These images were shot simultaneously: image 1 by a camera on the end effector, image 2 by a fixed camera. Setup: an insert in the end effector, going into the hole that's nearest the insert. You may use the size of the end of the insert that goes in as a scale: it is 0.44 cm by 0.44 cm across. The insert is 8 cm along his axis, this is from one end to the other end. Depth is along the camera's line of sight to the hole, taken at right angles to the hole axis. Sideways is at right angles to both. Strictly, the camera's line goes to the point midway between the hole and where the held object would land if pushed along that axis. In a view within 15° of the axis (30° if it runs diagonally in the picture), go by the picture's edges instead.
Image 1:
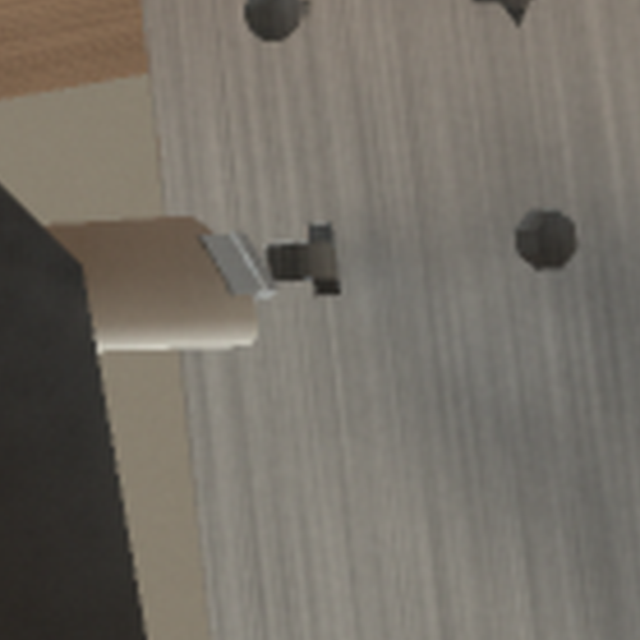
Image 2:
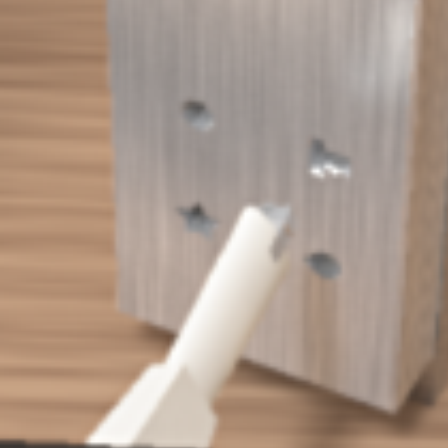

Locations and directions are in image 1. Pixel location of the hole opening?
(301, 260)

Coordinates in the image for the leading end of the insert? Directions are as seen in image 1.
(251, 278)

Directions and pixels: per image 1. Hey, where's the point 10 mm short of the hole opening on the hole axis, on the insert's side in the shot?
(249, 261)

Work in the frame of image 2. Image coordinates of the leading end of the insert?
(282, 210)

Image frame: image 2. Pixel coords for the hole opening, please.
(329, 160)

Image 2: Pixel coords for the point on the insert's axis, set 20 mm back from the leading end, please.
(220, 326)

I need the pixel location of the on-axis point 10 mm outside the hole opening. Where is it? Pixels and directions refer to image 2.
(291, 211)

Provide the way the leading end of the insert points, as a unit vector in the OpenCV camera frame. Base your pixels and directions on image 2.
[0.36, -0.66, 0.67]

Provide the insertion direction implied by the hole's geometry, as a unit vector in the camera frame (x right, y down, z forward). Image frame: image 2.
[0.46, -0.63, 0.63]

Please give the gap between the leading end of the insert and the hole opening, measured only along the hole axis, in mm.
11.4

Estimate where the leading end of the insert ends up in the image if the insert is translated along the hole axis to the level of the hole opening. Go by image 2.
(325, 151)

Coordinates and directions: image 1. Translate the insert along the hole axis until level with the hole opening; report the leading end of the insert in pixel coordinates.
(309, 276)

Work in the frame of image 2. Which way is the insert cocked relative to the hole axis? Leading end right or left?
left

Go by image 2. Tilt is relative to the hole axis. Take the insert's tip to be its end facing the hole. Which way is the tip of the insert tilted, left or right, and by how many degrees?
Left, 5.6 degrees

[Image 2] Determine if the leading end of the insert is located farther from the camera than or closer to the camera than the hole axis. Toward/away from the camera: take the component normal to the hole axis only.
closer

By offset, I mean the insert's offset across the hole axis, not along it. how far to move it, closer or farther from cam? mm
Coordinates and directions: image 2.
farther, 0.8 mm

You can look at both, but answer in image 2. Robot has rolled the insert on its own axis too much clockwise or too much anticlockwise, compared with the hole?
anticlockwise

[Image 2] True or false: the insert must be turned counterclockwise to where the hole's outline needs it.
False

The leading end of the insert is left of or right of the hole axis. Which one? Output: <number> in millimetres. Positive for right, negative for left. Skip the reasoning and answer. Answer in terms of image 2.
-0.9

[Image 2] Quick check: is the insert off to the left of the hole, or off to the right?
It's off to the left.

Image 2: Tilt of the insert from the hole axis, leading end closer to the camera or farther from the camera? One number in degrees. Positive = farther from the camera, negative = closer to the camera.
+2.7

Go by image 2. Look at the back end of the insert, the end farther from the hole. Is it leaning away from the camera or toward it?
Toward it

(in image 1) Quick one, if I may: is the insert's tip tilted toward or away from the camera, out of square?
Toward

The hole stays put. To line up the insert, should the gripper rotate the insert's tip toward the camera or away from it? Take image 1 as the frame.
Rotate the tip 6.2° away from the camera.
